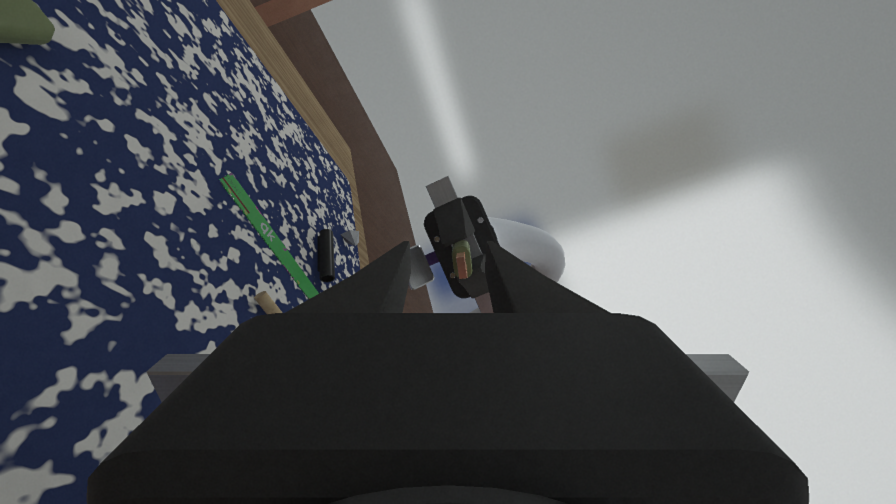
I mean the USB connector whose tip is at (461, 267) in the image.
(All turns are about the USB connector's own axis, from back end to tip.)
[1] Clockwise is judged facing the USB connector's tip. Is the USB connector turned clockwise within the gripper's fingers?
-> Yes
